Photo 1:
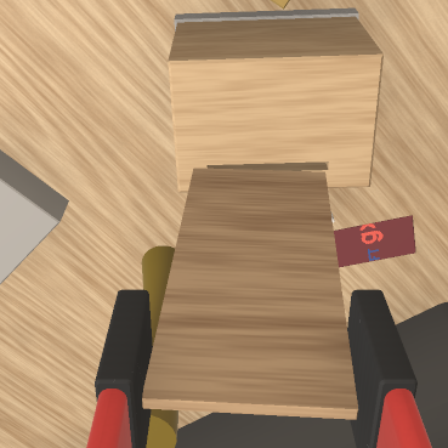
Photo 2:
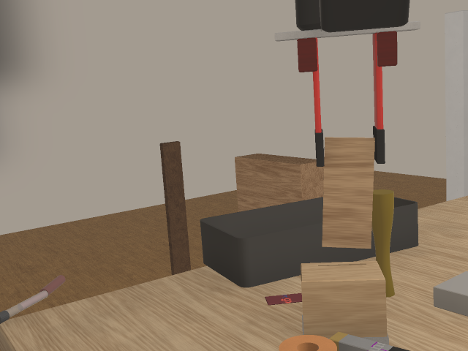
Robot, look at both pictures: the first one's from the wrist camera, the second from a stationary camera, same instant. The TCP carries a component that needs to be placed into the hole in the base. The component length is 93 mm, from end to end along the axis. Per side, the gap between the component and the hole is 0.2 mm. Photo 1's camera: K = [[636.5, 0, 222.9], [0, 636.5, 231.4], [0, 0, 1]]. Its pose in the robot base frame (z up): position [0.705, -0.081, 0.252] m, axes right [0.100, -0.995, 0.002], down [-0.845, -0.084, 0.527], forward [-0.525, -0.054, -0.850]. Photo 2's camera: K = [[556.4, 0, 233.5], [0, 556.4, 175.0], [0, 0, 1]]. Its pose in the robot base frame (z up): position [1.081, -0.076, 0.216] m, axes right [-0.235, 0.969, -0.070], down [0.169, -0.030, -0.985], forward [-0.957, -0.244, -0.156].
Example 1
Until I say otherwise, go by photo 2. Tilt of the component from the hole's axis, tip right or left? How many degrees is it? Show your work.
Tip at [346, 247]
50 mm back along its center line: [348, 189]
If it were straight, that would be at [343, 189]
The difference has a component of 4.1 px right
At about 1.22 px/mm, that's 4.1 / 1.22 = 3.4 mm
Its rear end leans asin(3.4 / 50) = 4° that way, so its tip points left
Answer: Left, 4°
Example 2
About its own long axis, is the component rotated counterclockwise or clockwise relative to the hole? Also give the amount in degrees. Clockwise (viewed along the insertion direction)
Clockwise, 2°
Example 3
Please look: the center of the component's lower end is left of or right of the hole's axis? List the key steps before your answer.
Tip at [346, 247], hole at [341, 264]
Gap along the axis ≈ 17.5 mm
Pushed straight in, it lands at [347, 267]
Its miss has a component of 5.1 px right
Scale that way ≈ 1.19 px/mm
Offset = 5.1 / 1.19 = 4.3 mm
Answer: Right
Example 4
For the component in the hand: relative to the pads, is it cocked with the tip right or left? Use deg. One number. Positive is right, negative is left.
-4
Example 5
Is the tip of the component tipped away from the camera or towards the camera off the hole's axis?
Towards
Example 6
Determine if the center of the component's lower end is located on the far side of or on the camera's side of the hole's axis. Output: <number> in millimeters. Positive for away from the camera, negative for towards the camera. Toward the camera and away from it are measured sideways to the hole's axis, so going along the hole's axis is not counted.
-6.4
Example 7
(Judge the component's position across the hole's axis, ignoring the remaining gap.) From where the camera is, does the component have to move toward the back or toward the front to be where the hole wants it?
back
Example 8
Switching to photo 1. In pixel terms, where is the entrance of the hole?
[267, 167]
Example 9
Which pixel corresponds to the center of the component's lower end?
[259, 173]
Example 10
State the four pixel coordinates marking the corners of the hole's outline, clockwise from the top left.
[207, 165], [328, 161], [328, 170], [207, 173]
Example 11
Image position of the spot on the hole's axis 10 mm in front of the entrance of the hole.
[269, 181]
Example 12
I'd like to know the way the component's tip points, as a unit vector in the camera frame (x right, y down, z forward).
[0.07, -0.55, 0.83]
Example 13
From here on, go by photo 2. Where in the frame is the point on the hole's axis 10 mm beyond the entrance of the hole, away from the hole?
[341, 253]
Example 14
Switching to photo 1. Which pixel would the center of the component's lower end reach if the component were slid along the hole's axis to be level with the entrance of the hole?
[256, 149]
